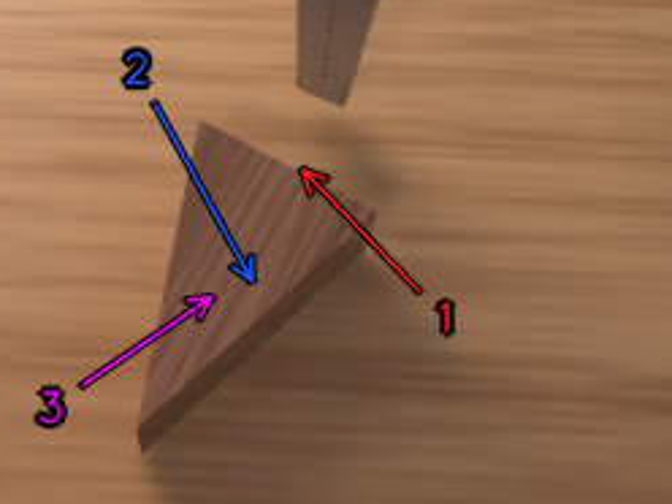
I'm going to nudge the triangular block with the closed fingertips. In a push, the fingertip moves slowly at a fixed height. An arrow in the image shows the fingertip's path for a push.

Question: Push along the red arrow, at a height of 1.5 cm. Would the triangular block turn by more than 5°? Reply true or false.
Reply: true
